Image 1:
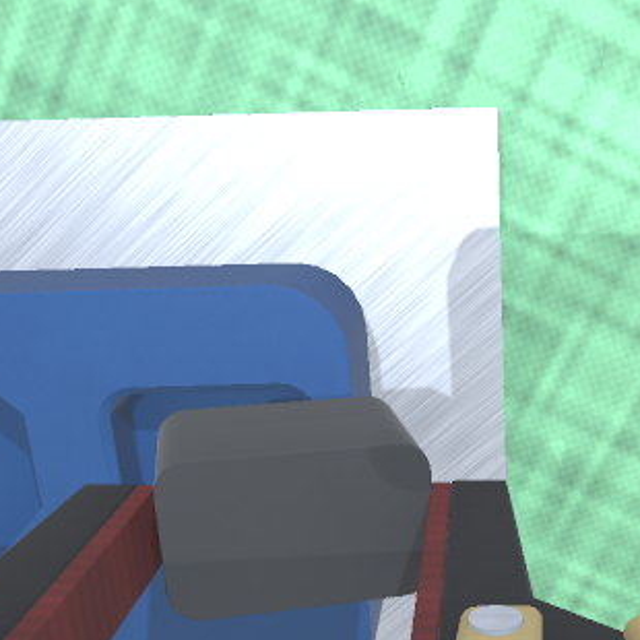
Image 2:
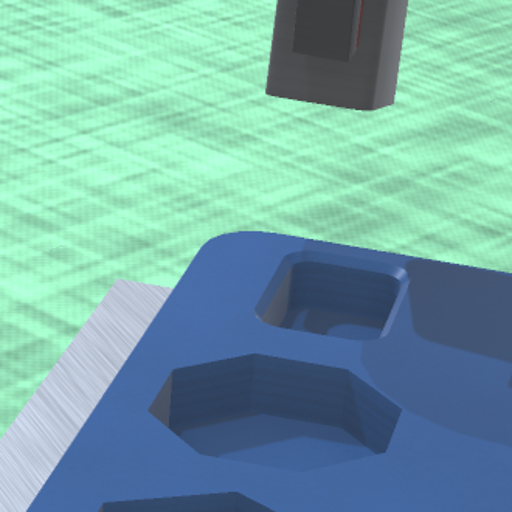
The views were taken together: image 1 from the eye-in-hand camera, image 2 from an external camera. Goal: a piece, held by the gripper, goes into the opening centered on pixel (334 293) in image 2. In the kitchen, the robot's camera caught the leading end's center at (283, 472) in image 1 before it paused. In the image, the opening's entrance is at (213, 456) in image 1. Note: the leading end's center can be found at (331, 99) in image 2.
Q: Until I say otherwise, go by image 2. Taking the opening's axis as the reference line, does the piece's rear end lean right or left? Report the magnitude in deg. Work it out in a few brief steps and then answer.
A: Leading end at (331, 99)
10 mm back along its center line: (338, 43)
If it were straight, that would be at (336, 45)
The difference has a component of 1.8 px right
At about 5.65 px/mm, that's 1.8 / 5.65 = 0.3 mm
Its rear end leans asin(0.3 / 10) = 2° that way, so its leading end points left
Final answer: 2° right
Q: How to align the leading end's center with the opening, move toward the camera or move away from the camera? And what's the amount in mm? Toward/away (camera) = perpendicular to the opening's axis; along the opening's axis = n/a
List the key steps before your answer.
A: Image 2: leading end at (331, 99), opening at (334, 293)
Image 1: leading end at (283, 472), opening at (213, 456)
Let g be the gap along the axis, d the offset away from image 2's camera, and s the offset to the right in image 2
s ≈ -4.1 mm
In image 2 it looks 34.5 mm out along the axis: 0.91 g + 0.4 d = 34.5
In image 1 it looks -3.9 mm out along the axis: 0.39 g - 0.71 d + 0.59 s = -3.9
Solving: g = 29.8 mm, d = 18.5 mm
Final answer: 18.5 mm toward
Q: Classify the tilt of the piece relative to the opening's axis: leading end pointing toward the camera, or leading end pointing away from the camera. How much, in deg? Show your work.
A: If it were straight, the piece would be seen about 71° from end-on
It's seen about 86° from end-on
Its rear end leans 86 - 71 = 15° away from the camera, so its leading end points toward the camera
Final answer: 15° toward
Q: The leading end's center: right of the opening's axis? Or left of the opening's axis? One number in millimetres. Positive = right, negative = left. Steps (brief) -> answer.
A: Leading end at (331, 99), opening at (334, 293)
Gap along the axis ≈ 29.7 mm
Pushed straight in, it lands at (315, 251)
Its miss has a component of 22.8 px left
Scale that way ≈ 5.53 px/mm
Offset = 22.8 / 5.53 = 4.1 mm
Final answer: -4.1
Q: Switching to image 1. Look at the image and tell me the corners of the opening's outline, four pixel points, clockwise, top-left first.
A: (103, 397), (307, 391), (318, 513), (123, 518)
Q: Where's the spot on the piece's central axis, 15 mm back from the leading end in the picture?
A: (294, 509)
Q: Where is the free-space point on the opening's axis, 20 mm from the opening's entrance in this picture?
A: (180, 499)
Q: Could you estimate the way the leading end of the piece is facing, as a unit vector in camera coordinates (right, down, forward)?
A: [-0.27, -0.35, 0.90]
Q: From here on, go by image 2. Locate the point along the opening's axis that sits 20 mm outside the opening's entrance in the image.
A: (345, 189)
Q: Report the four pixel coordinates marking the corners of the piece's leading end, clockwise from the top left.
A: (260, 94), (295, 87), (396, 103), (369, 112)
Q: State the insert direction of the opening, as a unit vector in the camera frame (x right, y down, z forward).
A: [-0.13, 0.88, 0.45]
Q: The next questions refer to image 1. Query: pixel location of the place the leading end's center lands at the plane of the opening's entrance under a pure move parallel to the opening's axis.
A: (316, 412)
